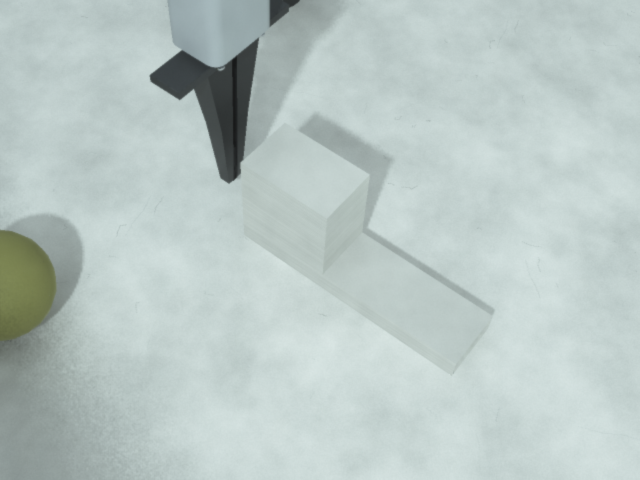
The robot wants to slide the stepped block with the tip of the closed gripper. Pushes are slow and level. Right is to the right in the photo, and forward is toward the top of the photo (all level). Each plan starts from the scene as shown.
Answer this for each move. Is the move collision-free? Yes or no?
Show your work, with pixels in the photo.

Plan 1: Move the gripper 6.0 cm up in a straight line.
Path of the gripper's tip: [231, 176] to [227, 115]
Height above the table: 1.8 cm to 7.8 cm
Nothing is in the way.
Answer: Yes

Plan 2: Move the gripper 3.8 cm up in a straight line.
Path of the gripper's tip: [231, 176] to [228, 139]
Height above the table: 1.8 cm to 5.6 cm
Nothing is in the way.
Answer: Yes
